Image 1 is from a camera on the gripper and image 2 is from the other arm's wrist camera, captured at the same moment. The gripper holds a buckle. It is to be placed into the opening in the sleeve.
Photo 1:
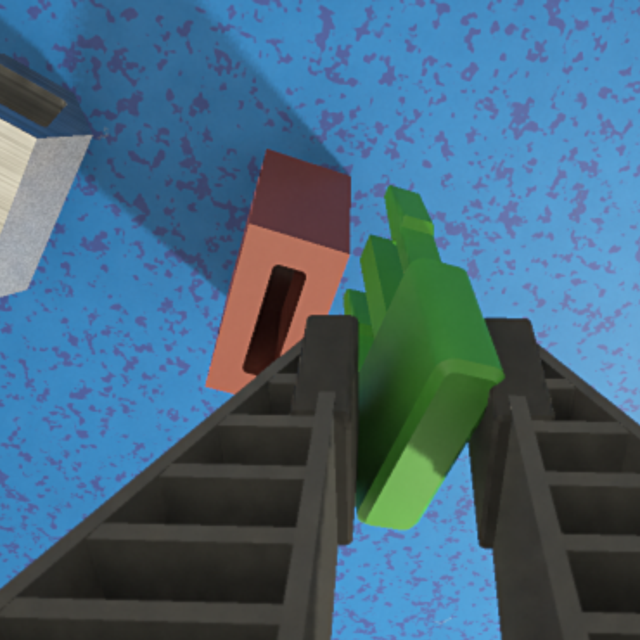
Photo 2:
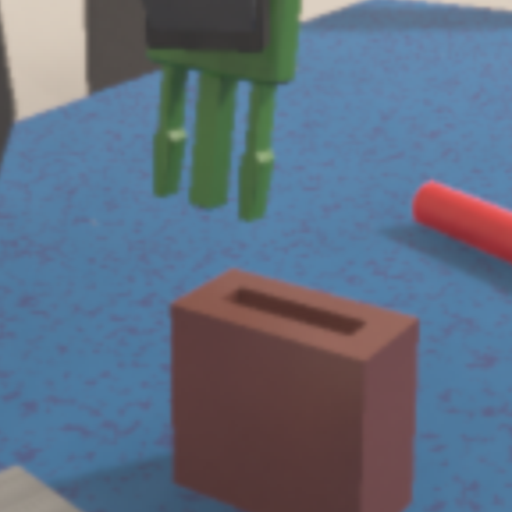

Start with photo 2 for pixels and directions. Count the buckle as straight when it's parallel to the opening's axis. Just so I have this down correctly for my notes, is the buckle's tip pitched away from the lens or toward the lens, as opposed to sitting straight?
Toward
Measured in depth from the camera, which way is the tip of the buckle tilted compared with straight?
Toward the camera
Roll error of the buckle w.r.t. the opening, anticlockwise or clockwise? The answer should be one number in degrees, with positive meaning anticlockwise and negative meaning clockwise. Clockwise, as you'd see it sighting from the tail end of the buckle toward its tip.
-1
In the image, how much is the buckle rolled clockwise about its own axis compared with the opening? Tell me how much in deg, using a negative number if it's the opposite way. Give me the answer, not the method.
1
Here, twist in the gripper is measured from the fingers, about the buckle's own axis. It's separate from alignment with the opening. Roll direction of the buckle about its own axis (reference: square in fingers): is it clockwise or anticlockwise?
Clockwise
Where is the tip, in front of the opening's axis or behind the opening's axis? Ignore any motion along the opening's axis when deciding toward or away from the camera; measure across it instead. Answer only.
Behind
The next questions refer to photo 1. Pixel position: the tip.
[379, 249]
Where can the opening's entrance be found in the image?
[272, 324]
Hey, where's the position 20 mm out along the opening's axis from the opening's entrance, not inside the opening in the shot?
[262, 394]
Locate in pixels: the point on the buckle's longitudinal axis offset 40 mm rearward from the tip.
[421, 432]
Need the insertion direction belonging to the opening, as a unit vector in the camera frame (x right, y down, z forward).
[-0.01, -0.64, 0.77]
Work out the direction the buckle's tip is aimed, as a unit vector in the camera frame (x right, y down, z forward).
[-0.11, -0.68, 0.72]
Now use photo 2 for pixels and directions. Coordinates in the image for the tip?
[207, 205]
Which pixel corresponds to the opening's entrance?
[293, 310]
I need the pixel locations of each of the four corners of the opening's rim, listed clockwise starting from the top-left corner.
[219, 299], [240, 286], [369, 322], [350, 336]
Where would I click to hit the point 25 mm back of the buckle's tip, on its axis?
[219, 62]
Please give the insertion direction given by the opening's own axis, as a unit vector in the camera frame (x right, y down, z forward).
[-0.01, 0.97, 0.25]
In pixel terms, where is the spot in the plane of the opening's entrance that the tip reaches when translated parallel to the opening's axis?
[208, 254]
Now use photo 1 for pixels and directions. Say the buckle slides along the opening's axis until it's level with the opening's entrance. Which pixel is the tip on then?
[378, 222]
